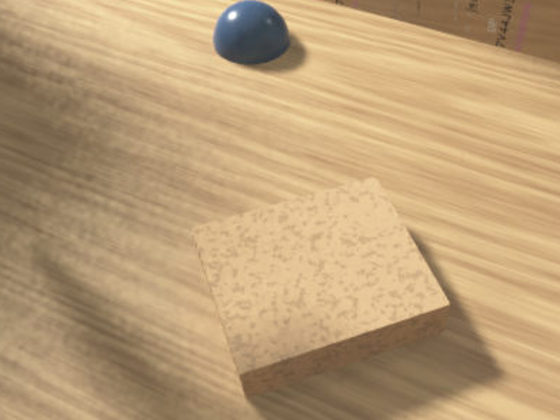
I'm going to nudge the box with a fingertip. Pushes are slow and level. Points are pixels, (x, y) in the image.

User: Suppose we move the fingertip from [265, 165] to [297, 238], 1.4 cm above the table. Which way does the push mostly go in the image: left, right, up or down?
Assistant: down

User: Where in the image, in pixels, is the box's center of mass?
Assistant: [316, 278]

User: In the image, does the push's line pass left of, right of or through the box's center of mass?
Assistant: Through it

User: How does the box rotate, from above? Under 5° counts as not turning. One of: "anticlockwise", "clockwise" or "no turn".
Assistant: no turn
